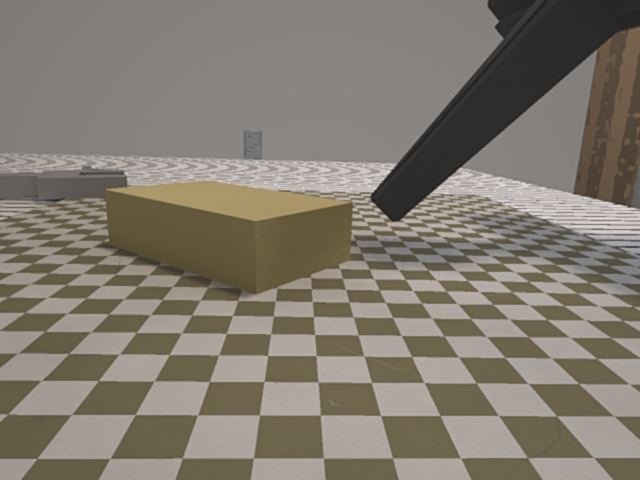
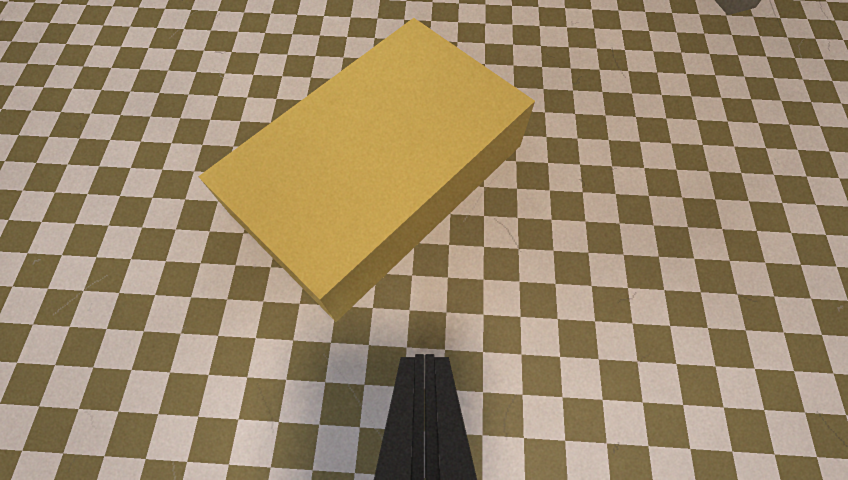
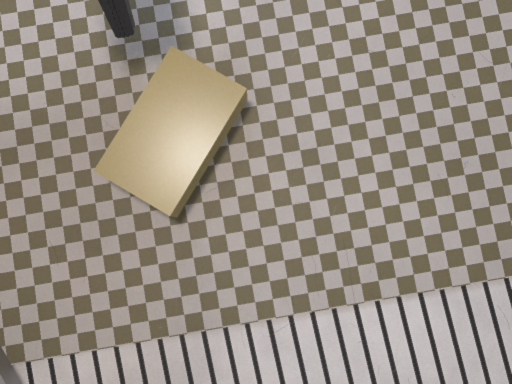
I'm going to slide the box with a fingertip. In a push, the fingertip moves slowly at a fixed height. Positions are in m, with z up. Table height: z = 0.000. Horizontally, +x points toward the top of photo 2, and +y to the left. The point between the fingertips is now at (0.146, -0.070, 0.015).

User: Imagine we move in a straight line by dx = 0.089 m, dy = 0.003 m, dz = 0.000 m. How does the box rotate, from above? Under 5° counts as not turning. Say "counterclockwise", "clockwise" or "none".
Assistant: counterclockwise
